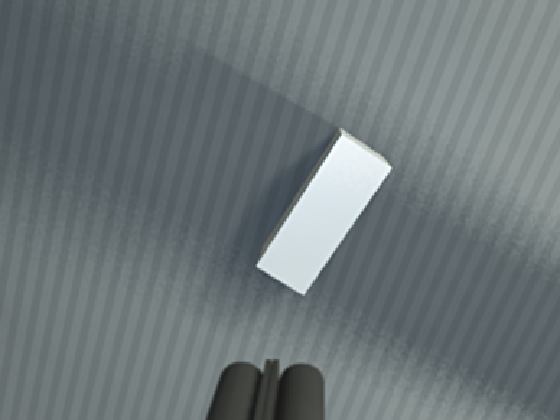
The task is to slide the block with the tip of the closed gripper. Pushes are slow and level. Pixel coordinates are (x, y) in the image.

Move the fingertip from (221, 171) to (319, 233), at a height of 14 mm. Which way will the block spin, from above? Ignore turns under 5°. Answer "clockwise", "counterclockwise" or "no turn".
counterclockwise

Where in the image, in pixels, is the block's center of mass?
(321, 210)

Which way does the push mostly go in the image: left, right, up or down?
right
